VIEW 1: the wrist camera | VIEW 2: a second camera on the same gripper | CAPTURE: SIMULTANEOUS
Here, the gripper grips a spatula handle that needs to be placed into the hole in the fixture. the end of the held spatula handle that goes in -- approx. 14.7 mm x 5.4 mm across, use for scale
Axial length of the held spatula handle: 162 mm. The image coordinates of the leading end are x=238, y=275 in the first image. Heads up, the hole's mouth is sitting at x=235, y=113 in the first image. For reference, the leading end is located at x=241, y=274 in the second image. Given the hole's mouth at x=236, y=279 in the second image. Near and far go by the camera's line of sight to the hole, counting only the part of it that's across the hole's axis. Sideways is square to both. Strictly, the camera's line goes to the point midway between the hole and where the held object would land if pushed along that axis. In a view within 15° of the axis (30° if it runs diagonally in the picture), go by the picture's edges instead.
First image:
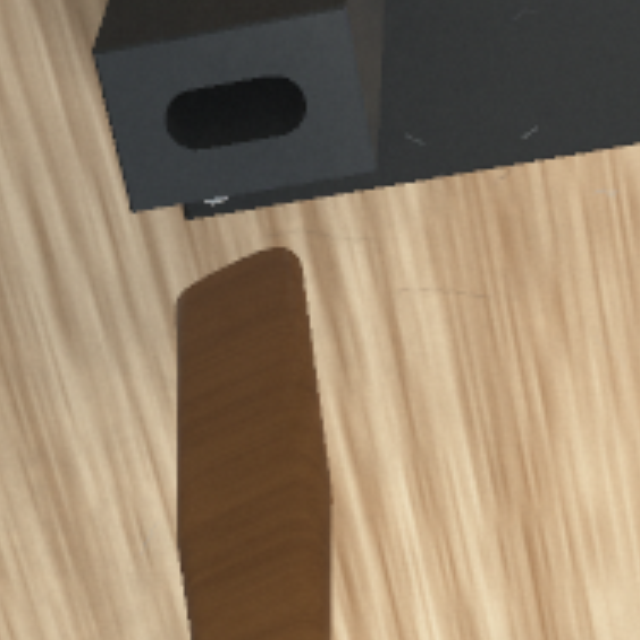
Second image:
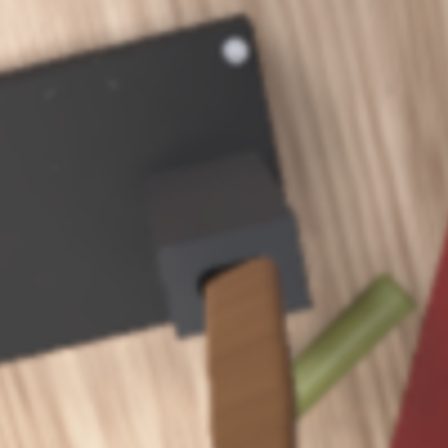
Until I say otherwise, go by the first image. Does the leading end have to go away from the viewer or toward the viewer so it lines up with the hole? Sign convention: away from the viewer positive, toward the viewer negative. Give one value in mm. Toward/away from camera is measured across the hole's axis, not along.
-8.2
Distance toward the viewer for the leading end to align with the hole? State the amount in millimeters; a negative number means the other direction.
8.2
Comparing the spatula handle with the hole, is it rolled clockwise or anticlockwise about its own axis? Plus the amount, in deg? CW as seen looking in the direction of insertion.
Anticlockwise, 15°
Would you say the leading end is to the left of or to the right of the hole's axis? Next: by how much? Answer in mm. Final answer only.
Right, 3.3 mm
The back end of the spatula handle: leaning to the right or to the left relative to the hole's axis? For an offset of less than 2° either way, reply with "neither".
Right
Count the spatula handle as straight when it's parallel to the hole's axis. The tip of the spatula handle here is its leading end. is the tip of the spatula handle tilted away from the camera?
yes
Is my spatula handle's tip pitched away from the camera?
Yes.
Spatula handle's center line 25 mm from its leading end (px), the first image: x=244, y=363
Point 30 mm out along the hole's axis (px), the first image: x=217, y=217
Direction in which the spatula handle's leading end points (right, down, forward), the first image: [0.01, -0.49, 0.87]
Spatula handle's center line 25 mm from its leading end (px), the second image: x=245, y=325
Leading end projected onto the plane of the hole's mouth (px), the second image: x=226, y=239
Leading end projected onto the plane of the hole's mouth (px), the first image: x=252, y=182
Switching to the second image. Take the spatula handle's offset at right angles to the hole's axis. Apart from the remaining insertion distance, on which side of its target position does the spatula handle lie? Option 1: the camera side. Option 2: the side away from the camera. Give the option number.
1
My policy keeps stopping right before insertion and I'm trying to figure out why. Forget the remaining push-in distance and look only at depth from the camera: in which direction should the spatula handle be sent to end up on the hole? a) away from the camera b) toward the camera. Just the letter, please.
a
